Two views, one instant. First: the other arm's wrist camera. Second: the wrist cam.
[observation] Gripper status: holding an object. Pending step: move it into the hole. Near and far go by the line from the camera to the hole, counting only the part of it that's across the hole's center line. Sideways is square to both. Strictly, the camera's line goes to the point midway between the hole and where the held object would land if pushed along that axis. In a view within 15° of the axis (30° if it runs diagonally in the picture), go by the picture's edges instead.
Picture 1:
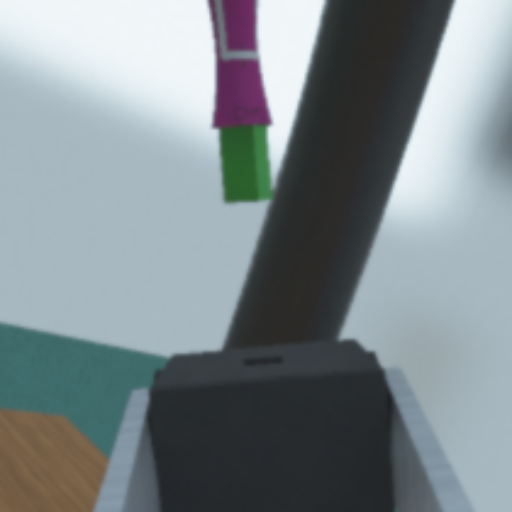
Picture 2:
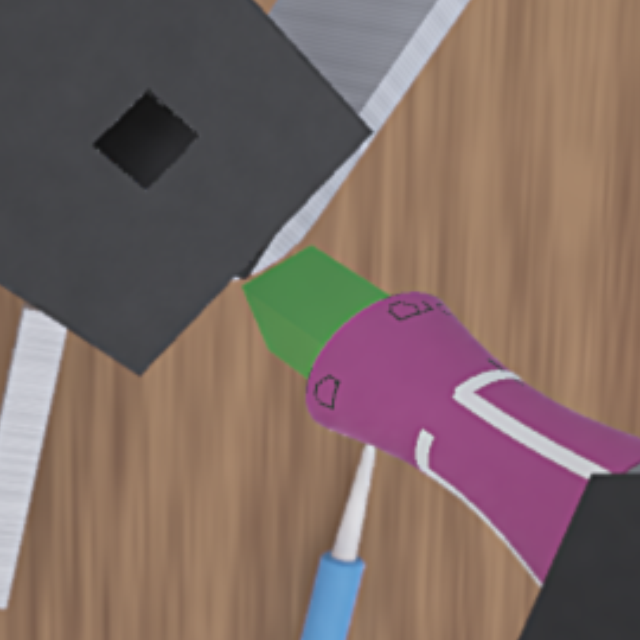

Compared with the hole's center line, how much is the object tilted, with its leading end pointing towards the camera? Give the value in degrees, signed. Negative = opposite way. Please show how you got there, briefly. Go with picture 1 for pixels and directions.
Leading end at [248, 201]
20 mm back along its center line: [238, 70]
If it were straight, that would be at [237, 72]
The difference has a component of 2.0 px towards the camera
At about 1.32 px/mm, that's 2.0 / 1.32 = 1.5 mm
Its tail end leans asin(1.5 / 20) = 4° that way, so its leading end points away from the camera
=> -4
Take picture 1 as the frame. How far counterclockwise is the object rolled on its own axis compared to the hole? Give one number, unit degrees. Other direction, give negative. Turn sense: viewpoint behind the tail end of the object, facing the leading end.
-23
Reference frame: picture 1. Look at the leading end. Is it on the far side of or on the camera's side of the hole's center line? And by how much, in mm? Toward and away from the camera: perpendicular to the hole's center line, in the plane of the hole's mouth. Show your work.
Picture 1: leading end at [248, 201], hole at [262, 360]
Picture 2: leading end at [287, 295], hole at [147, 140]
Let g be the gap along the axis, d the offset away from picture 1's camera, and s the offset to the right in picture 1
s ≈ -0.1 mm
In picture 1 it looks 25.4 mm out along the axis: 0.99 g + 0.16 d = 25.4
In picture 2 it looks 2.0 mm across the axis (down is positive): 1.0 d - 0.01 s = 2.0
Solving: g = 25.3 mm, d = 2.0 mm
=> 2.0 mm to the far side
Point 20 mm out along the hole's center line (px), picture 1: [252, 235]
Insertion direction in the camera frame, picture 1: [0.08, 0.99, 0.12]
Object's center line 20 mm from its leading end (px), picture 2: [459, 415]
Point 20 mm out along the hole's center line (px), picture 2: [268, 243]
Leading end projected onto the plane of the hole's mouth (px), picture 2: [131, 158]
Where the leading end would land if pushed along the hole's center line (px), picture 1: [262, 359]
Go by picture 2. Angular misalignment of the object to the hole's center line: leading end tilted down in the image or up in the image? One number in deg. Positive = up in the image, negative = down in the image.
-4
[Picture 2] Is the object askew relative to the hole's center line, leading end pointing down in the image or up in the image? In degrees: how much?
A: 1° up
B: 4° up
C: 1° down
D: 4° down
D
